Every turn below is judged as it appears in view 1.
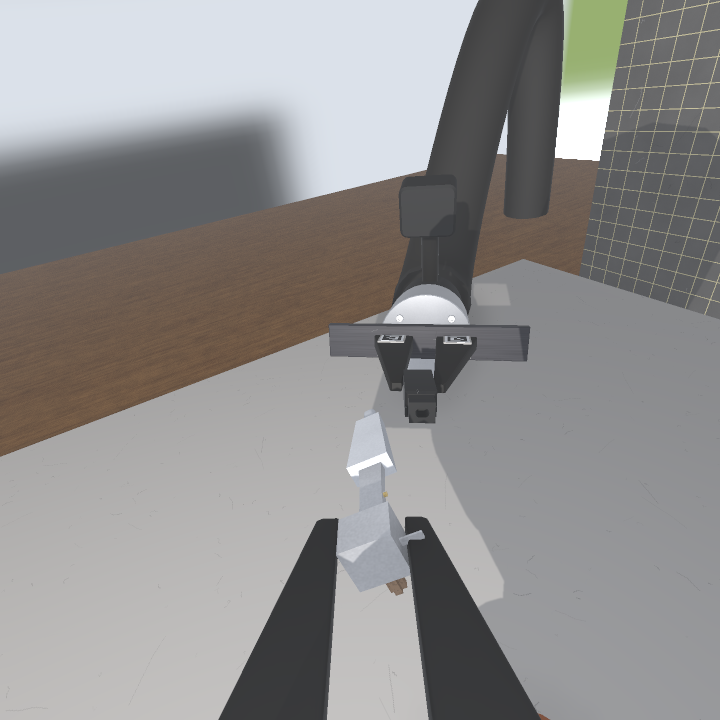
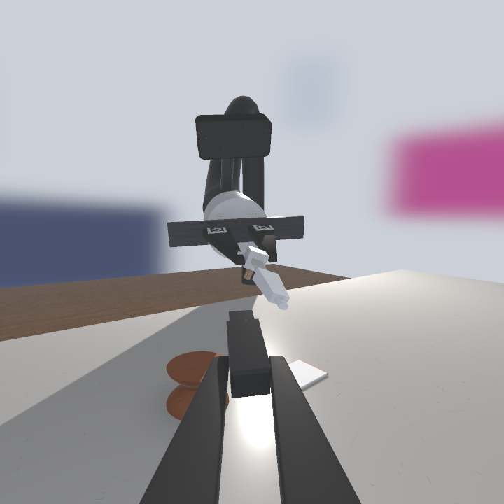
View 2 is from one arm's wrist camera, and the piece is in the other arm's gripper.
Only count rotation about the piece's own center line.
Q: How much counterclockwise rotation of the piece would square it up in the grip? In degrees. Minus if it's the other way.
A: -23.7
